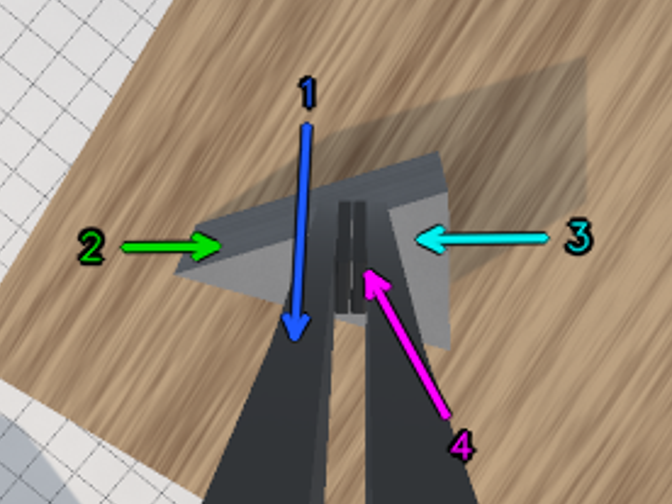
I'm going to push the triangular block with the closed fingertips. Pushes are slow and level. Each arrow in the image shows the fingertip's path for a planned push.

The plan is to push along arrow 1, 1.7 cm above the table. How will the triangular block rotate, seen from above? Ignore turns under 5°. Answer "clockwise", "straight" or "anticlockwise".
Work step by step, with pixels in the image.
The push goes from (306, 126) to (294, 336).
In the image, it goes mostly down.
The center of mass is at (357, 245).
The push's line passes left of the center of mass.
Pushing down, left of the center of mass, turns it counterclockwise.
Answer: anticlockwise
